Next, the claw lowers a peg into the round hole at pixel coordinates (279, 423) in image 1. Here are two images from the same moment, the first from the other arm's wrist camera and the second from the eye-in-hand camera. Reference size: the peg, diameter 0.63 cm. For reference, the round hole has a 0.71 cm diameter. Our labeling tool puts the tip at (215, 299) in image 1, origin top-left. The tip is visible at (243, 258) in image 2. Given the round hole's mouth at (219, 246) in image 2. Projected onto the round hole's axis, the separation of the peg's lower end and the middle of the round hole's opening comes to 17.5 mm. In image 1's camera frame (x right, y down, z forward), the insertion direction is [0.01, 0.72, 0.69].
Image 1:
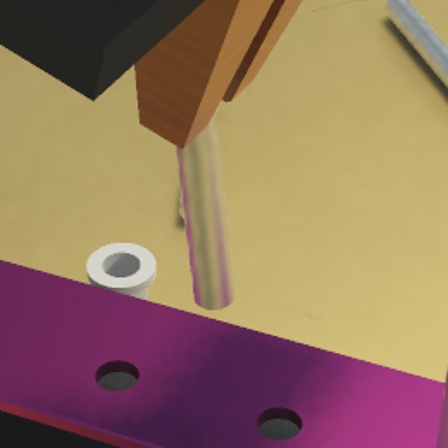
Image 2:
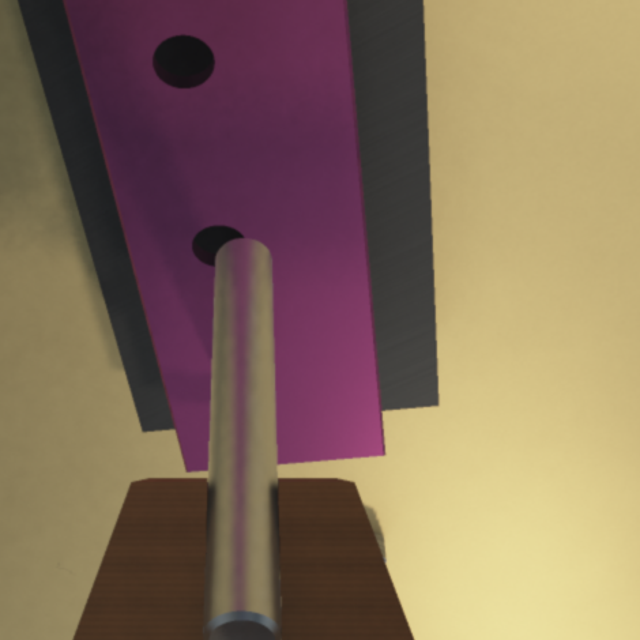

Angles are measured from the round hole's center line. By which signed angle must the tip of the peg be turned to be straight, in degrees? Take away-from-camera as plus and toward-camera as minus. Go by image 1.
+2.4°
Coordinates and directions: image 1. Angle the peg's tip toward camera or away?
away
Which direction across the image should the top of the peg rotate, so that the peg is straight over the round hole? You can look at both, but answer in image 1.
Right
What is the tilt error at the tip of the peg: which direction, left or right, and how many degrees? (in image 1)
Right, 5.0°
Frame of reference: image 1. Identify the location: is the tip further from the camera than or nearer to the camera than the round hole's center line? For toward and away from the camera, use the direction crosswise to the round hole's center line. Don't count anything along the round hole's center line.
further
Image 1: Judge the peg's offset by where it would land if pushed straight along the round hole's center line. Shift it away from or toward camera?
Toward
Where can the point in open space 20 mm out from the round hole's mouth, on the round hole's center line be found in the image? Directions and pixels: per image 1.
(283, 328)
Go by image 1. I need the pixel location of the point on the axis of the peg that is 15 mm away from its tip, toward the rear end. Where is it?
(206, 219)
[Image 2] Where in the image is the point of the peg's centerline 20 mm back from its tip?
(243, 376)
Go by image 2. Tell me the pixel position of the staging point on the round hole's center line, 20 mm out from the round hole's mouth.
(217, 357)
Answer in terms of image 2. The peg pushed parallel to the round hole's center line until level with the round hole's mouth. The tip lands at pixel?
(243, 163)
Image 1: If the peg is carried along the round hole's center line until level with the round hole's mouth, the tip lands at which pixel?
(215, 381)
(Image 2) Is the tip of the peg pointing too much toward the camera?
No
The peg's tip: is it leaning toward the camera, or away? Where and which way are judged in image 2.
away
